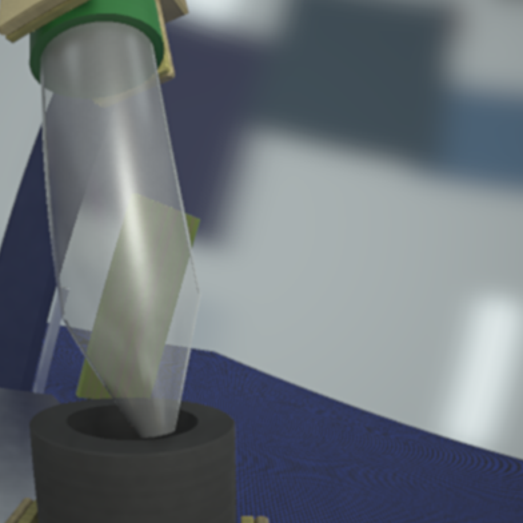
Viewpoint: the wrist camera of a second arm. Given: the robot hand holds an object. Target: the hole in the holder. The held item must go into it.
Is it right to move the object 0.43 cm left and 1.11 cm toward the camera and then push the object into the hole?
Not yet. That move goes the wrong way. Tilt the object's tail end 11 degrees right and 9 degrees toward the camera, pivoting on its tip. Move the object 0.43 cm left and 1.11 cm away from the camera. Then push it straight in.
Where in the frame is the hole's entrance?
(132, 419)
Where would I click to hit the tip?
(157, 433)
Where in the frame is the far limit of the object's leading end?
(156, 430)
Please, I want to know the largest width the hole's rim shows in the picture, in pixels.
132
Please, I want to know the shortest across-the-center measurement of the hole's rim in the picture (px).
36
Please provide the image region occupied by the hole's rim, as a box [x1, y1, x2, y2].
[66, 404, 198, 440]
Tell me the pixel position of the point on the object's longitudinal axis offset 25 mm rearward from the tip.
(127, 287)
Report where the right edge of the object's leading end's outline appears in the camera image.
(174, 429)
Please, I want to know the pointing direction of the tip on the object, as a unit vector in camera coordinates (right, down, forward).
[0.21, 0.94, -0.26]
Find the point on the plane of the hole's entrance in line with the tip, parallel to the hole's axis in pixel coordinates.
(157, 438)
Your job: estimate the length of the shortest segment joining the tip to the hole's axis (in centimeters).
1.19
